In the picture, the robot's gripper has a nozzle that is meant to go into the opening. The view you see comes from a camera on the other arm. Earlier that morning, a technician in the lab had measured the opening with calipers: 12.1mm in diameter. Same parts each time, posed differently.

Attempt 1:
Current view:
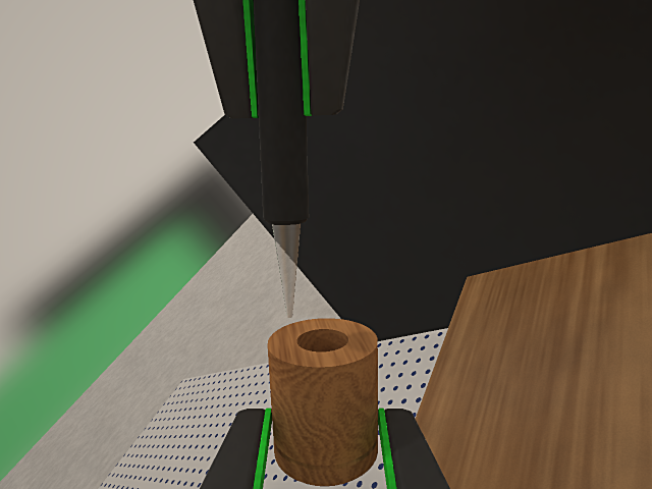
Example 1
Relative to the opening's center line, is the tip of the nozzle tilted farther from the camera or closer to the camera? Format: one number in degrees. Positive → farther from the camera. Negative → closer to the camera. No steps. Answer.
-3
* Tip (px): [289, 317]
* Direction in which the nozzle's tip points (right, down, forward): [0.02, 0.98, 0.19]

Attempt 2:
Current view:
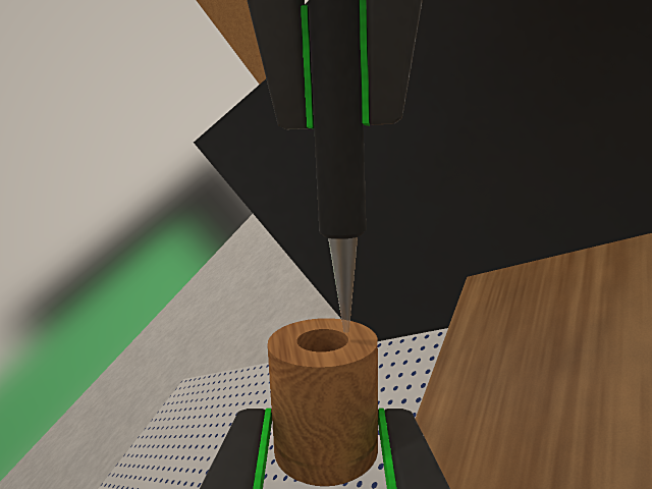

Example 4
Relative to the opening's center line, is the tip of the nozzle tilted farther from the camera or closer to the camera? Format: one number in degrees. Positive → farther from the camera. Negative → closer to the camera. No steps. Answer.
-2
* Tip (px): [346, 331]
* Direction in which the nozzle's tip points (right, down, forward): [0.04, 0.98, 0.20]

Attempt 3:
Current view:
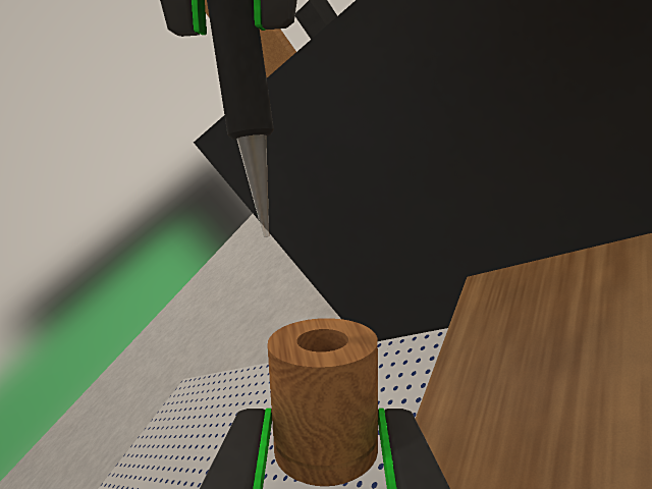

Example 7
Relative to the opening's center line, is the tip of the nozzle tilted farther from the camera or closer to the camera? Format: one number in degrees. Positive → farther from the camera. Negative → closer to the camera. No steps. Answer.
-7
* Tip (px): [266, 236]
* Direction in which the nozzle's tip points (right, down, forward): [0.13, 0.98, 0.11]

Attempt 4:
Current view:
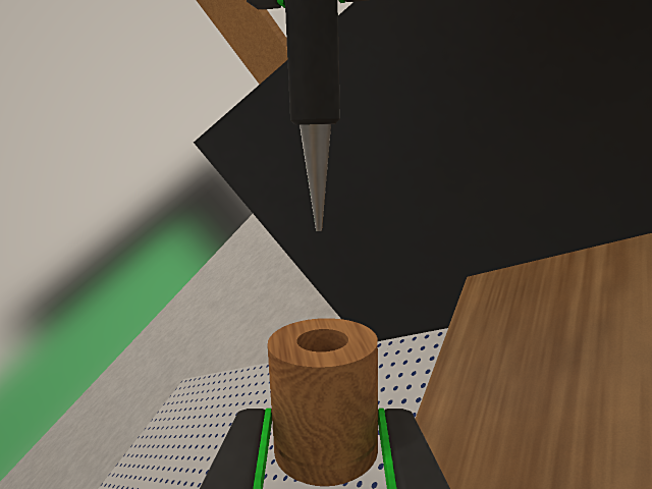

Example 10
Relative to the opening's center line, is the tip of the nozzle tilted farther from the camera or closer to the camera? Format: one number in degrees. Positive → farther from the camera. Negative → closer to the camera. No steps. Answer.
0
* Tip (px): [318, 230]
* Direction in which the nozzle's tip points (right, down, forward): [0.03, 0.97, 0.23]

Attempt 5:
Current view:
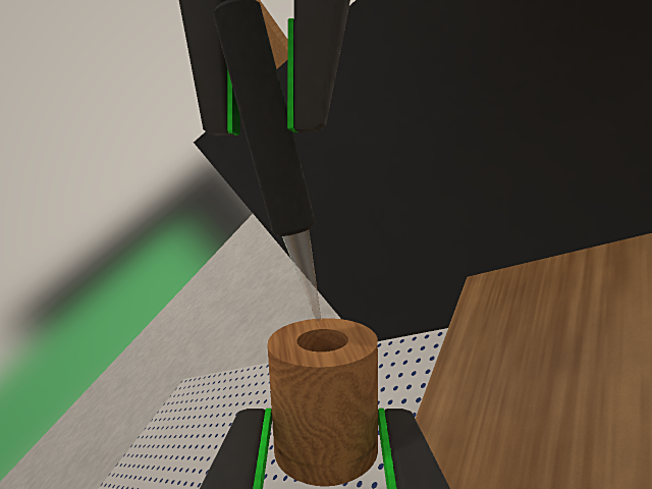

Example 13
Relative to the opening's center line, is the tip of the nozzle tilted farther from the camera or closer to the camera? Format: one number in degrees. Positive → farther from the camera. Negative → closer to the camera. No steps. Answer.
-2
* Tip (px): [318, 320]
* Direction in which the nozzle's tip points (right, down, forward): [0.24, 0.95, 0.19]

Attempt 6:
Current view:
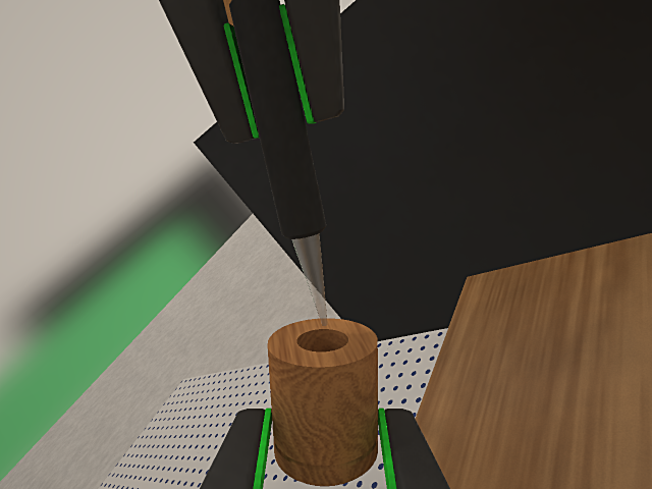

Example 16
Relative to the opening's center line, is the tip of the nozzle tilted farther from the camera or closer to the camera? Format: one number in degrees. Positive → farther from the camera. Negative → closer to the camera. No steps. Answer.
-1
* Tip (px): [324, 324]
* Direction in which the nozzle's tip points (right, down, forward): [0.20, 0.96, 0.22]

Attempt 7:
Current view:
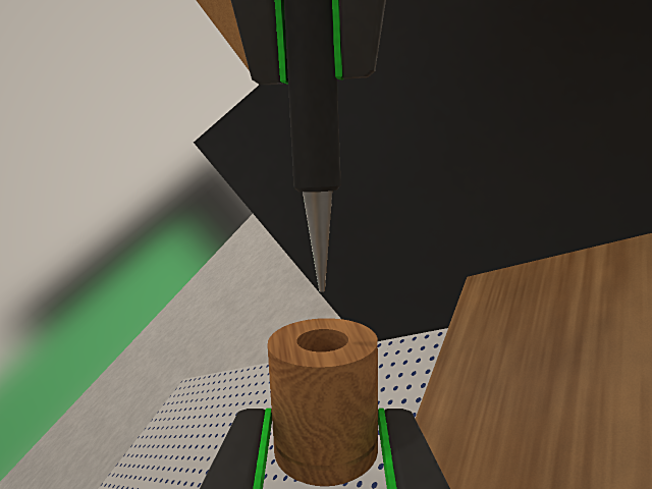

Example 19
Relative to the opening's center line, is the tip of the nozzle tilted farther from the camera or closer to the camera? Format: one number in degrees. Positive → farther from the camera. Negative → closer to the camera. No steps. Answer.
-5
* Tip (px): [321, 291]
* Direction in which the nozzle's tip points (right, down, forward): [0.04, 0.99, 0.15]

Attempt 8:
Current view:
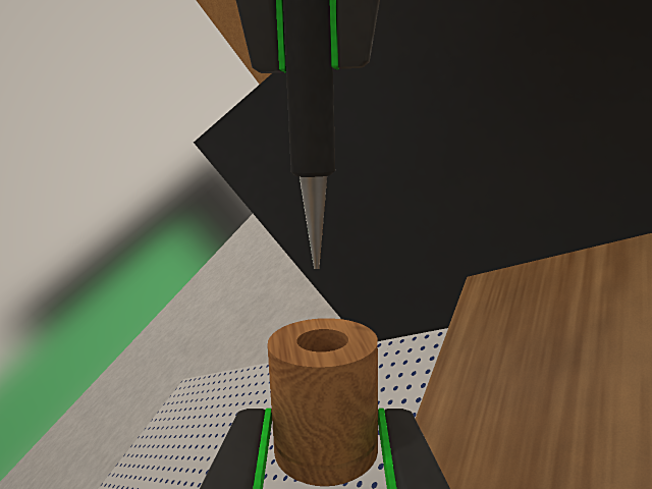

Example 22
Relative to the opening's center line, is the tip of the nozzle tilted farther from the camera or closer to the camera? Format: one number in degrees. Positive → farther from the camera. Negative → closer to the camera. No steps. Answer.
0
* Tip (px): [316, 268]
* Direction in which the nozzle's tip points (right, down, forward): [0.03, 0.97, 0.23]
